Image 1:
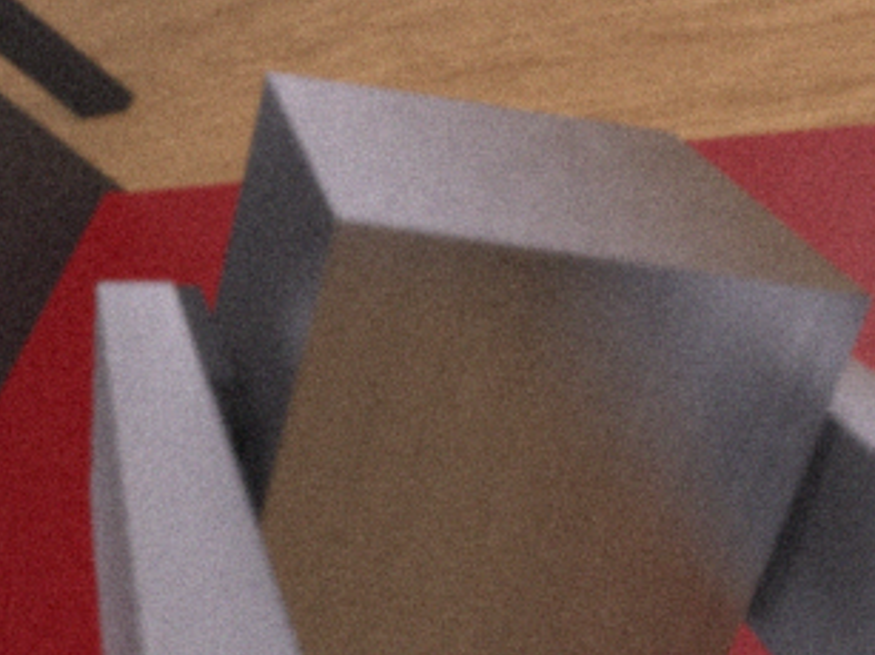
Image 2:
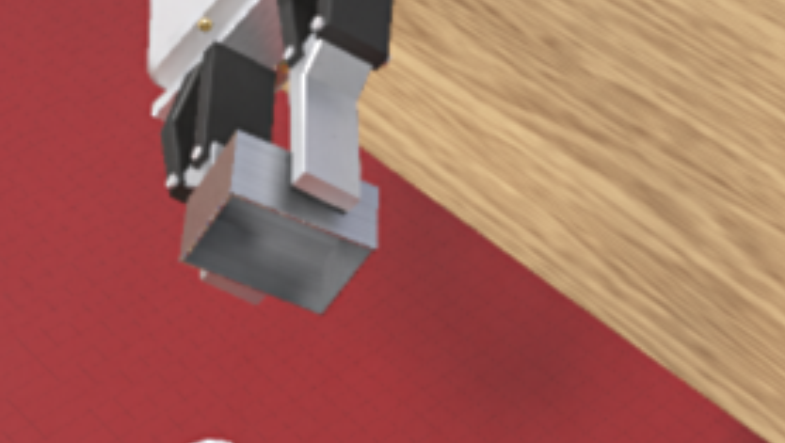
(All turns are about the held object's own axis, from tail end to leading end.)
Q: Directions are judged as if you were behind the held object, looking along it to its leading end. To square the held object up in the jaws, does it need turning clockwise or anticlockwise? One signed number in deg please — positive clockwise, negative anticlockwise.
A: -7.8
